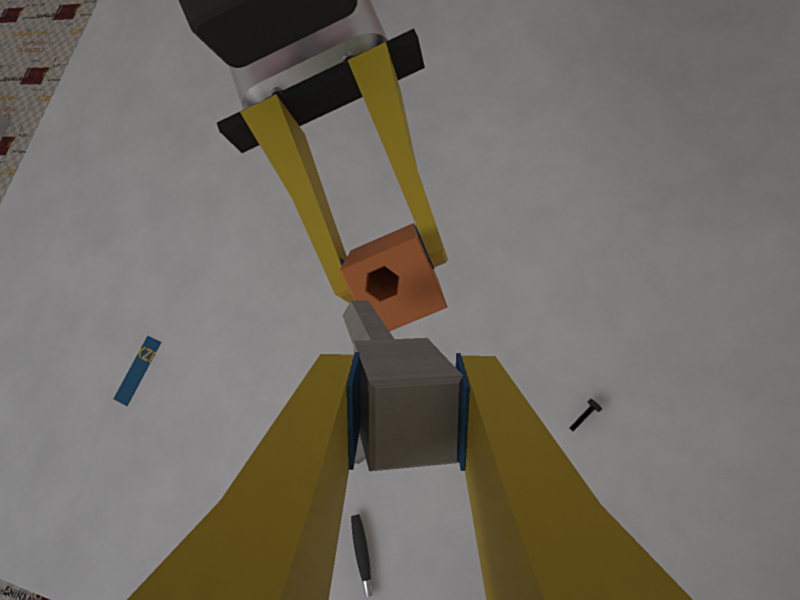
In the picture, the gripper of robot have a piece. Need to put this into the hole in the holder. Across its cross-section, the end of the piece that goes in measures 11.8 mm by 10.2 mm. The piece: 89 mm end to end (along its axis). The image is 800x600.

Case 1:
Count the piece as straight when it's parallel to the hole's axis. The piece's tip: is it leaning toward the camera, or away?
away
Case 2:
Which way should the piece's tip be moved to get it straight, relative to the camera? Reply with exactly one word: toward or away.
toward
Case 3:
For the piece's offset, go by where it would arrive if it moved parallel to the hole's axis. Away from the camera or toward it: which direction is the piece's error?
Away from the camera.
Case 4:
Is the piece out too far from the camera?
Yes
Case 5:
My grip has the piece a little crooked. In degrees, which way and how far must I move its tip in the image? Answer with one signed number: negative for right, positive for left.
-10°
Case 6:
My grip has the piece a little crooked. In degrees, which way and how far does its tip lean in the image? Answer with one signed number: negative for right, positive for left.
10°
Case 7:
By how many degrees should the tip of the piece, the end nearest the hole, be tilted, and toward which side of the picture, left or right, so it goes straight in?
10° to the right
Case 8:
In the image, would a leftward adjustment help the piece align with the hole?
No
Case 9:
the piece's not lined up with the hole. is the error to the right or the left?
to the left
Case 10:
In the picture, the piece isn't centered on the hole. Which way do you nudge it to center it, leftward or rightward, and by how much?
Rightward, 6.0 mm
